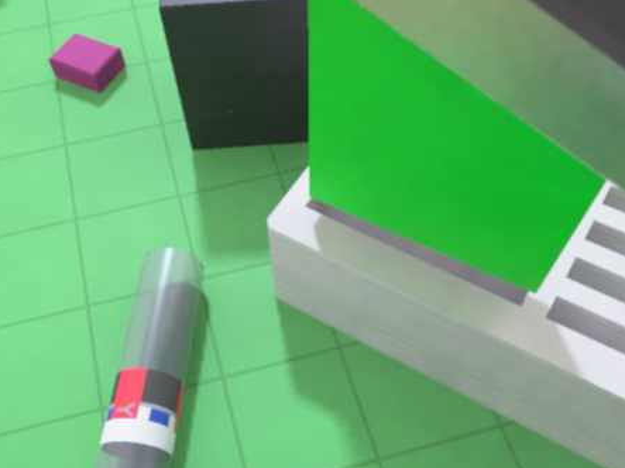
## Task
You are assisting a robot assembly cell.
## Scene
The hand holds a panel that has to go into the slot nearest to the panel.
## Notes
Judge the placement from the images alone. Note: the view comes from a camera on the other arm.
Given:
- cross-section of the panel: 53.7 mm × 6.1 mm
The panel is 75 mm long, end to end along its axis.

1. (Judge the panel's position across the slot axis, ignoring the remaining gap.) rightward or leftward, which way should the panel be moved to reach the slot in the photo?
leftward
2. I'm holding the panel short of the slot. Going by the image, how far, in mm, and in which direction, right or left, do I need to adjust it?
1.3 mm, left
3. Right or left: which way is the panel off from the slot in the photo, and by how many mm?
Right, 1.3 mm
